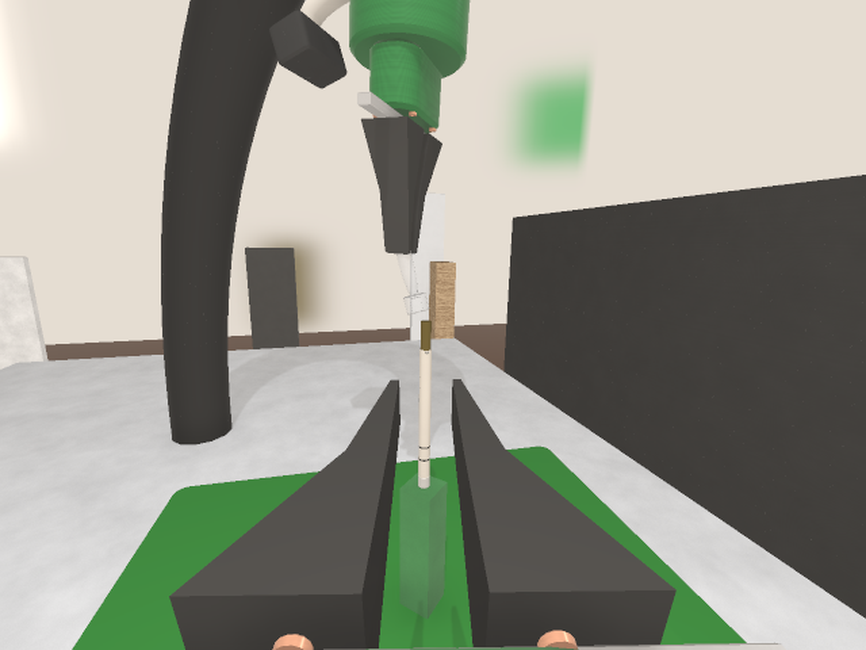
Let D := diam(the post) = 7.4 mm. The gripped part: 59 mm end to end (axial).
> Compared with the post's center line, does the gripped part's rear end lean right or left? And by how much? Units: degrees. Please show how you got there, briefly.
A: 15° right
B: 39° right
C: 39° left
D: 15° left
Leading end at (418, 312)
30 mm back along its center line: (407, 269)
If it were straight, that would be at (418, 268)
The difference has a component of 11.5 px left
At about 1.47 px/mm, that's 11.5 / 1.47 = 7.8 mm
Its rear end leans asin(7.8 / 30) = 15° that way, so its leading end points right
=> D

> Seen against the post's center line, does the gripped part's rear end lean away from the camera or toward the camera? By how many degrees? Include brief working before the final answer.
If it were straight, the gripped part would be seen about 80° from end-on
It's seen about 93° from end-on
Its rear end leans 93 - 80 = 13° away from the camera, so its leading end points toward the camera
=> 13° away
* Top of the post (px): (426, 321)
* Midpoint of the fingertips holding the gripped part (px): (401, 253)
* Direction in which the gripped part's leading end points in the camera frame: [0.25, 0.97, 0.00]
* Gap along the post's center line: 6.0 mm
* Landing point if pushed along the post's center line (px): (418, 320)
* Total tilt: 20°
